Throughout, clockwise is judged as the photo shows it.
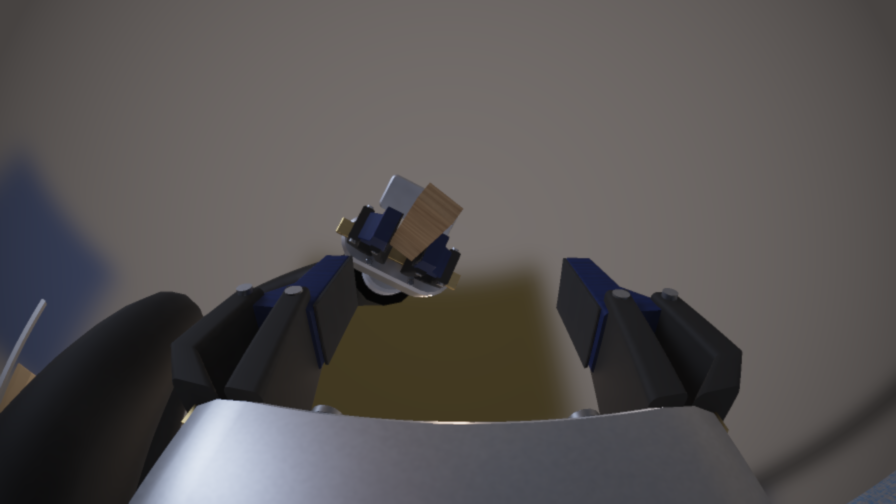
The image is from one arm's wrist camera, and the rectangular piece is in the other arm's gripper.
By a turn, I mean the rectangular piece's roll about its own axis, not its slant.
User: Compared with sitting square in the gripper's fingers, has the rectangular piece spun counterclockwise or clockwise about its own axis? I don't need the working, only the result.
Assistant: clockwise

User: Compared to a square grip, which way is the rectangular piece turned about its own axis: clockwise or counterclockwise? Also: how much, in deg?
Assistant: 11.2° clockwise
